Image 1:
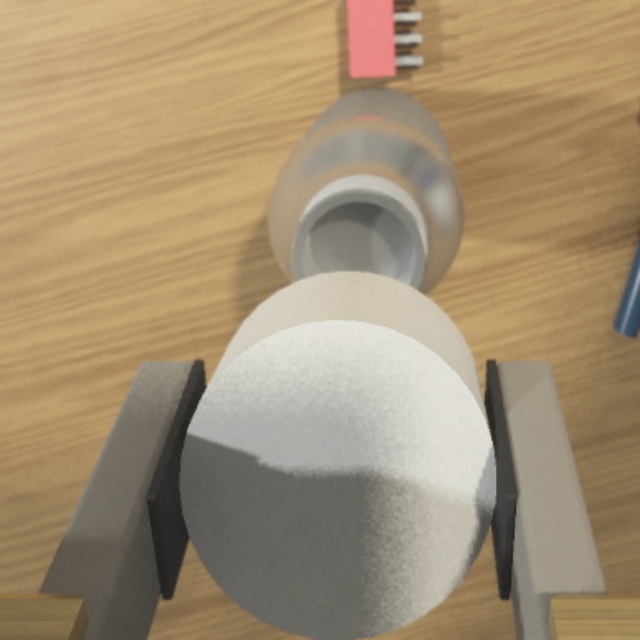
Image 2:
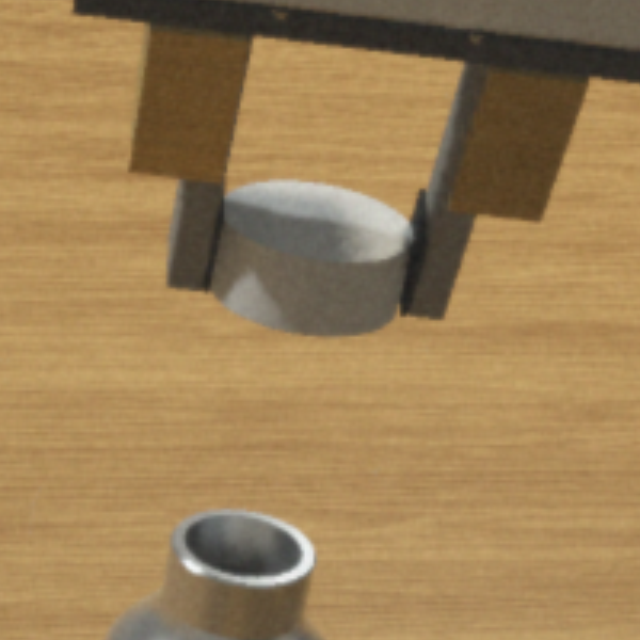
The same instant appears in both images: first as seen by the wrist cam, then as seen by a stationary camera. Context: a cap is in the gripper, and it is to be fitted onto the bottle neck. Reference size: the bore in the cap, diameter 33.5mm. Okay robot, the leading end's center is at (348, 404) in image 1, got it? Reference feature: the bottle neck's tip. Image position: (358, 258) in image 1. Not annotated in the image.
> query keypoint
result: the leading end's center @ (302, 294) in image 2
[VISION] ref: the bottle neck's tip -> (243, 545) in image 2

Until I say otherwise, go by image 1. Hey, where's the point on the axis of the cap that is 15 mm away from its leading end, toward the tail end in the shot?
(338, 474)
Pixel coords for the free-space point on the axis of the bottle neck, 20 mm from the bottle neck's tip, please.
(352, 294)
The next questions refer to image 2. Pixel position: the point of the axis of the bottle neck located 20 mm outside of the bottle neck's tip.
(259, 464)
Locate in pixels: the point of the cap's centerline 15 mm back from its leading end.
(316, 224)
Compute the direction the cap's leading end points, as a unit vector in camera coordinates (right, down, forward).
[-0.11, 0.82, 0.56]
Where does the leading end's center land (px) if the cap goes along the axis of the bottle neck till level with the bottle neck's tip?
(254, 546)
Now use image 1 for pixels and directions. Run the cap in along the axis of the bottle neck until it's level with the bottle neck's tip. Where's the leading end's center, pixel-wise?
(368, 257)
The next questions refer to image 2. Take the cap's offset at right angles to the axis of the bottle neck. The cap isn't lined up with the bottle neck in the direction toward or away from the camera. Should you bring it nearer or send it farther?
Nearer
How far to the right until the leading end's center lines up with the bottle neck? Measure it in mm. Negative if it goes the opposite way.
-2.2
